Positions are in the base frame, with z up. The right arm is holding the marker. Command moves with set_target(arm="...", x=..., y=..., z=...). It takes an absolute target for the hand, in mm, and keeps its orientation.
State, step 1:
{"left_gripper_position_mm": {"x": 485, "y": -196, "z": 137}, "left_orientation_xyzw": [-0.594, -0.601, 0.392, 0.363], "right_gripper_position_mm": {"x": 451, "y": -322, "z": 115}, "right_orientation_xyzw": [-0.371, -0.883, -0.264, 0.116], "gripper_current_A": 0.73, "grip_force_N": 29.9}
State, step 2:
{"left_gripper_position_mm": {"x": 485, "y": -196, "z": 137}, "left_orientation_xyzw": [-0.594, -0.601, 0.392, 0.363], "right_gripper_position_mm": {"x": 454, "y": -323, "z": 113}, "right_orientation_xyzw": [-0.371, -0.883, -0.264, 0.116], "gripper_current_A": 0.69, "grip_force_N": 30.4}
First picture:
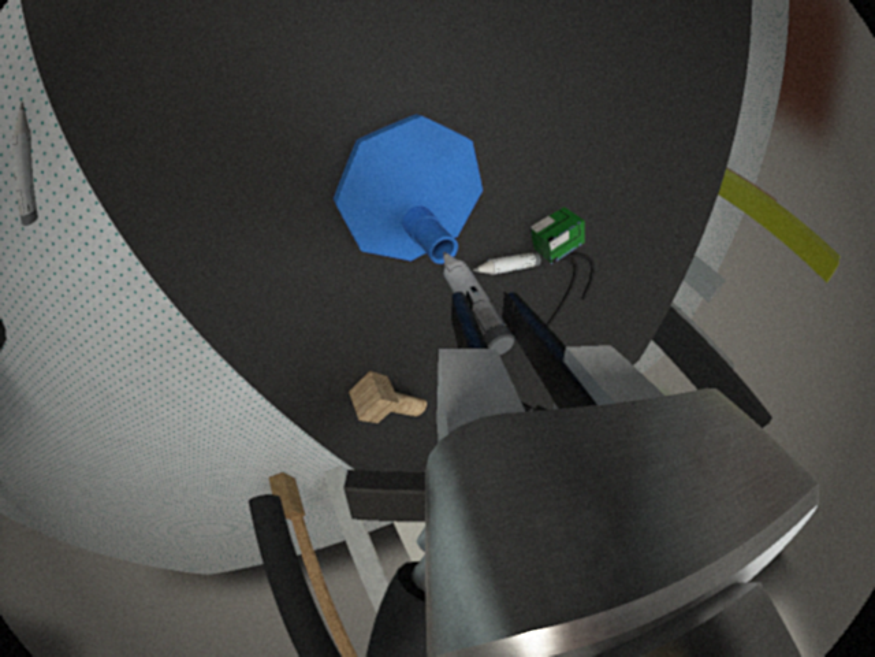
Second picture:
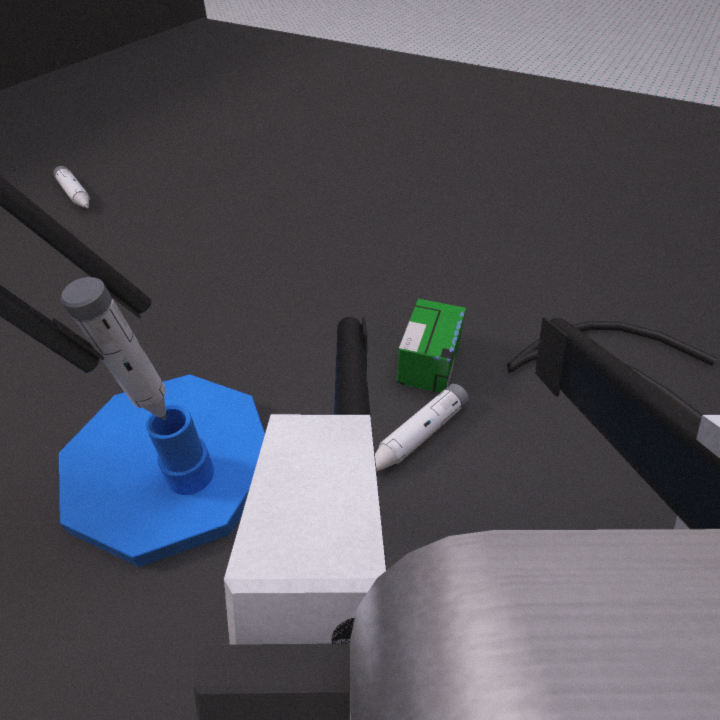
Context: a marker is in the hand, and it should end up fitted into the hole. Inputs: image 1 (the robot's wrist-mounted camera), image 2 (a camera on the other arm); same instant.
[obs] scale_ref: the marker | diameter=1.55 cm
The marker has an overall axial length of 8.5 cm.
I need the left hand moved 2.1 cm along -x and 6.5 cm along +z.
set_target(arm="left", x=464, y=-196, z=202)
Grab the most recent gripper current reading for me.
0.69 A
